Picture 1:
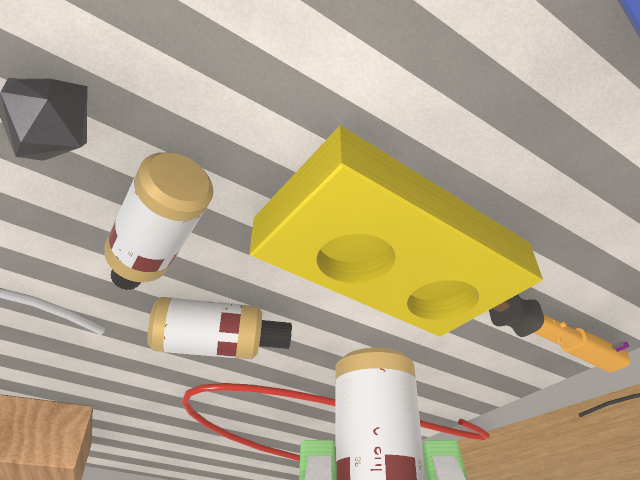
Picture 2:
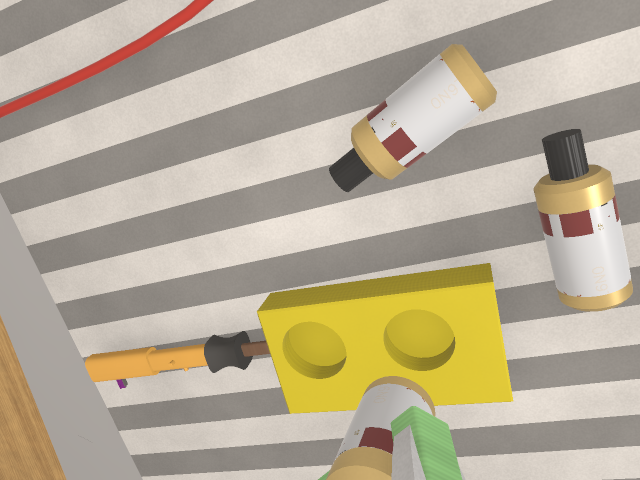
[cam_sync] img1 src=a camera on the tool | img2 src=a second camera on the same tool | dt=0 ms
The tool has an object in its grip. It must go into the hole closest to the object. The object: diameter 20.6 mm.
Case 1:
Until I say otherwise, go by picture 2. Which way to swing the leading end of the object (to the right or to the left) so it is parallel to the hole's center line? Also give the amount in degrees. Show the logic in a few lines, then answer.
Leading end at (399, 405)
20 mm back along its center line: (385, 450)
If it were straight, that would be at (391, 457)
The difference has a component of 7.0 px to the left
At about 4.12 px/mm, that's 7.0 / 4.12 = 1.7 mm
Its rear end leans asin(1.7 / 20) = 5° that way, so its leading end points to the right
So: 5° left
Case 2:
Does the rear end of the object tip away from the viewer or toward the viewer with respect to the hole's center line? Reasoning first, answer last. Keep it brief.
If it were straight, the object would be seen about 39° from end-on
It's seen about 35° from end-on
Its rear end leans 39 - 35 = 4° toward the viewer, so its leading end points away from the viewer
So: toward
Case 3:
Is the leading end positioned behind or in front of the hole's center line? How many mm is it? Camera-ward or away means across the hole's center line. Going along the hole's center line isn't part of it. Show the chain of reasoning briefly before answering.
Picture 2: leading end at (399, 405), hole at (418, 340)
Picture 1: leading end at (374, 359), hole at (355, 259)
Let g be the gap along the axis, d the offset away from picture 2's camera, and s the offset to the right in picture 2
s ≈ -3.3 mm
In picture 2 it looks 18.6 mm out along the axis: 0.52 g + 0.85 d + 0.01 s = 18.6
In picture 1 it looks 26.6 mm out along the axis: 0.79 g - 0.32 d - 0.53 s = 26.6
Solving: g = 32.3 mm, d = 2.1 mm
So: 2.1 mm behind
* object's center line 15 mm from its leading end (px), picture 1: (377, 417)
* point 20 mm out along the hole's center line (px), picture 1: (359, 316)
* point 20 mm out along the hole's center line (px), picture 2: (414, 375)
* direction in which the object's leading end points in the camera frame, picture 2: [0.32, -0.26, 0.91]
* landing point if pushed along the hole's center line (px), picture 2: (408, 344)
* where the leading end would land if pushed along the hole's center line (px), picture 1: (366, 262)
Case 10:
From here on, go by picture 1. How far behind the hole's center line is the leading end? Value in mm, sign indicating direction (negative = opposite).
1.9
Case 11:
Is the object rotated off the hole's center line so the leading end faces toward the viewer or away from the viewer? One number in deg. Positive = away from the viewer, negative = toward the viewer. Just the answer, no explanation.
-6
